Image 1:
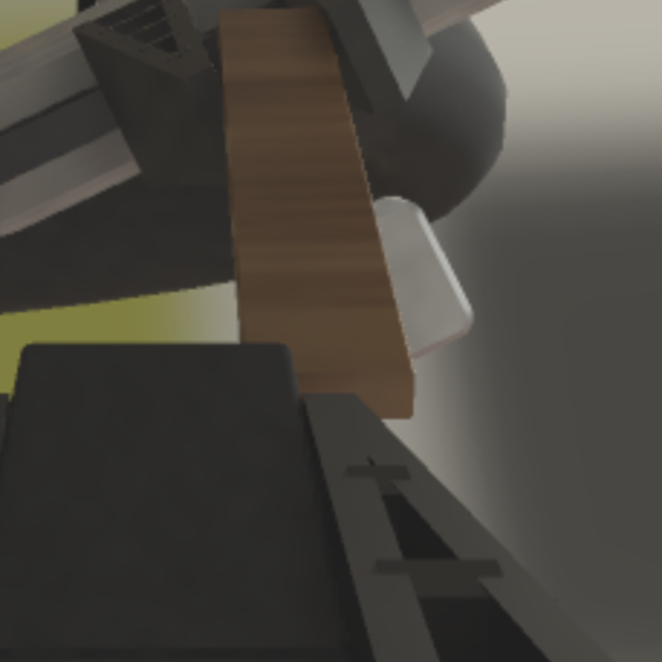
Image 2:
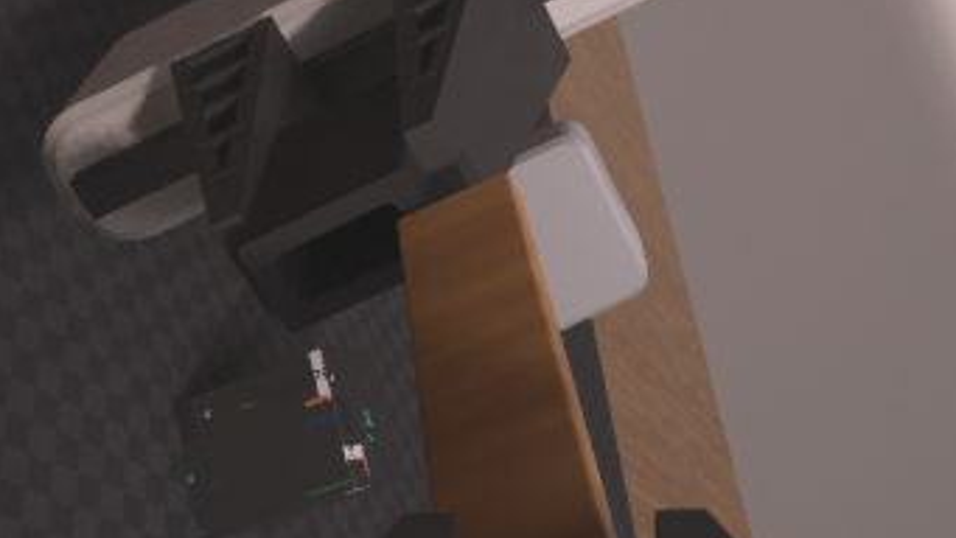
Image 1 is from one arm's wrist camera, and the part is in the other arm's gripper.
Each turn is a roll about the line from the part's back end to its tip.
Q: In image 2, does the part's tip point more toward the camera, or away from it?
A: Away
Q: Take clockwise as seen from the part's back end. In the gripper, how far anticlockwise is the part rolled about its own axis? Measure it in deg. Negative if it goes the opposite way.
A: 22
